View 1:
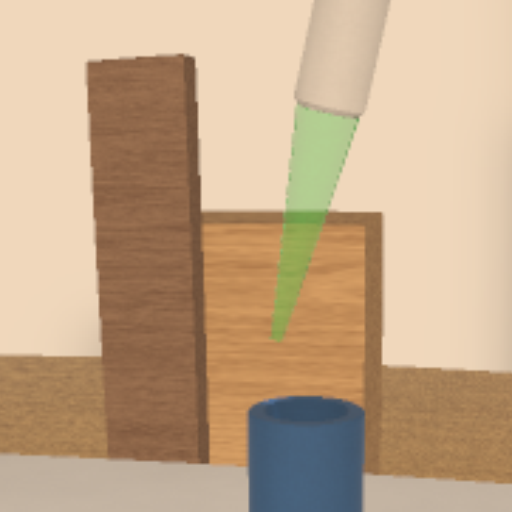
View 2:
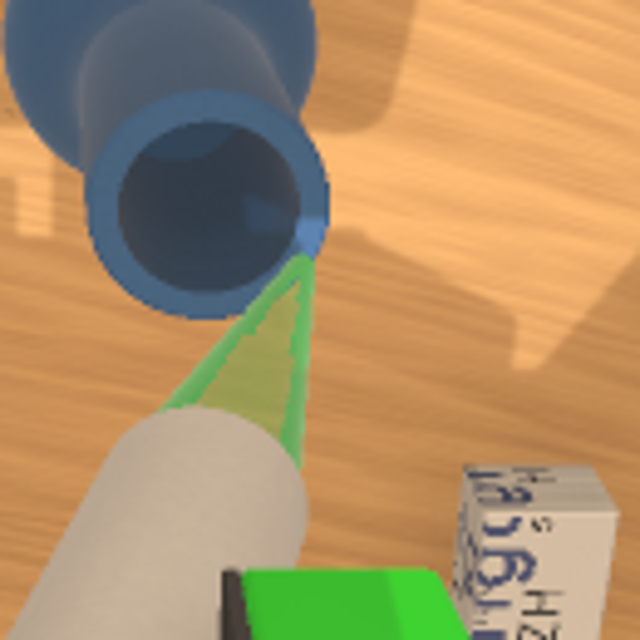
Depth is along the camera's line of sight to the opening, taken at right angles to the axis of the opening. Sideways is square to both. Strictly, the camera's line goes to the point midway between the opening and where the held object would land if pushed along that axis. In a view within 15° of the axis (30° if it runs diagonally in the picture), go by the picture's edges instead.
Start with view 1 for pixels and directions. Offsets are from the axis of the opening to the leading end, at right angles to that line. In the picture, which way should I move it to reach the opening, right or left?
right

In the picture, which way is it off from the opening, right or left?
left

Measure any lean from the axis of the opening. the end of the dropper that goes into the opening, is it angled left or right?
left

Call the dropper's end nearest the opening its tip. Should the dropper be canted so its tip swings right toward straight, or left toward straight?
Right

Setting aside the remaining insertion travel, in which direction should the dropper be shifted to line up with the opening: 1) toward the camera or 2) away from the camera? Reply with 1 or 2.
1

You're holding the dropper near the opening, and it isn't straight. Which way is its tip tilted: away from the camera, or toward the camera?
away

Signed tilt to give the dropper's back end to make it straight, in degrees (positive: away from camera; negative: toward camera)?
+7.8°

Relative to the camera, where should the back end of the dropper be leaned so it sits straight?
Away from the camera
